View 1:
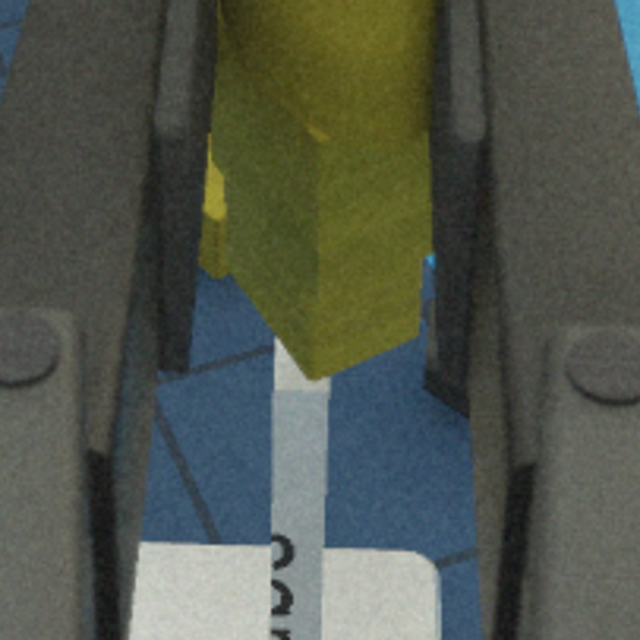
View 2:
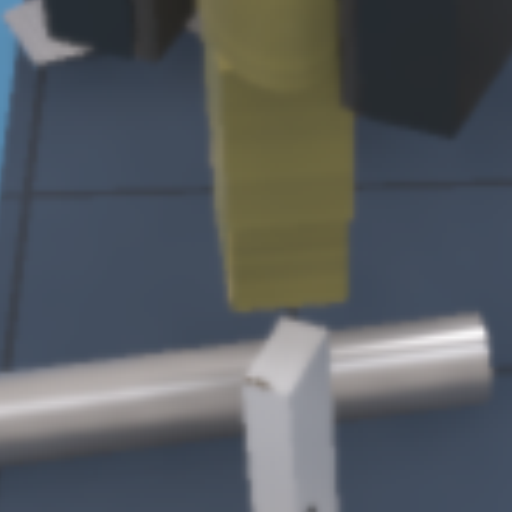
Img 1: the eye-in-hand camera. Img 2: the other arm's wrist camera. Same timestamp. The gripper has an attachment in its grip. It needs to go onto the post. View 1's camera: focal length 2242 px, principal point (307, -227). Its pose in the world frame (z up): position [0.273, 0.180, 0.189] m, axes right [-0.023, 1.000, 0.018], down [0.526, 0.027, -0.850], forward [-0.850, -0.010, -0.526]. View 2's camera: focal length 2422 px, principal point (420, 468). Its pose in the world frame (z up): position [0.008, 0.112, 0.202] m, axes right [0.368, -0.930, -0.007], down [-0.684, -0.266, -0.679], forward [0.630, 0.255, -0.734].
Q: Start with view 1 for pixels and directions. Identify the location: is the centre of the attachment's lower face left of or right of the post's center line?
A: Right
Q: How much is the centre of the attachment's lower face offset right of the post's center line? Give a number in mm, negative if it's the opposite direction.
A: 1.4
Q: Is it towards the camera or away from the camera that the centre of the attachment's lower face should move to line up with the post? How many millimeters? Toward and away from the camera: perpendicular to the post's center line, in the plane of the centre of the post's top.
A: 3.1 mm away
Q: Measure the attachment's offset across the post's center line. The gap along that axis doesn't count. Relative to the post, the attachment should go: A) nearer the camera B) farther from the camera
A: B
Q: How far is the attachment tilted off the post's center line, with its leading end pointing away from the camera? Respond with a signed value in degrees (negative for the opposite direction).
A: 2
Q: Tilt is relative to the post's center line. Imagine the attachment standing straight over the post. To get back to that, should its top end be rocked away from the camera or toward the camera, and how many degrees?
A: Away from the camera, 2 degrees.
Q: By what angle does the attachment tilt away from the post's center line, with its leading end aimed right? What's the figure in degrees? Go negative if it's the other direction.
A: 1
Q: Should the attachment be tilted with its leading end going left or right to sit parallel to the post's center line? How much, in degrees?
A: 1° left
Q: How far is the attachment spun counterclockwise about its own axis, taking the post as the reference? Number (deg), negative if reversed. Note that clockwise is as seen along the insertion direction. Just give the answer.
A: 31
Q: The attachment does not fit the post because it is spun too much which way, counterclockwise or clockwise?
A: counterclockwise
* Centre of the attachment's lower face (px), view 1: (321, 300)
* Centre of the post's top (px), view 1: (302, 349)
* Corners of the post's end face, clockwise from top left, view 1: (277, 310), (330, 311), (328, 391), (273, 389)
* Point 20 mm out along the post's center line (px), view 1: (306, 161)
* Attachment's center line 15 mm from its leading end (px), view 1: (322, 158)
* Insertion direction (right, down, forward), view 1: [-0.02, 0.85, 0.53]
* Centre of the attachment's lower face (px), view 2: (280, 254)
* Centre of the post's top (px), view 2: (285, 355)
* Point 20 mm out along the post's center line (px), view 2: (273, 179)
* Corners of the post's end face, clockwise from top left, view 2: (282, 317), (328, 329), (288, 395), (241, 382)
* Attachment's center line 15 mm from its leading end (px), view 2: (276, 113)
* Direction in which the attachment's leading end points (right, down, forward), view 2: [-0.02, 0.70, 0.71]
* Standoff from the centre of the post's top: 8.7 mm
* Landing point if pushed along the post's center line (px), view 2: (285, 328)
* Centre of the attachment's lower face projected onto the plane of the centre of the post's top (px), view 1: (318, 379)
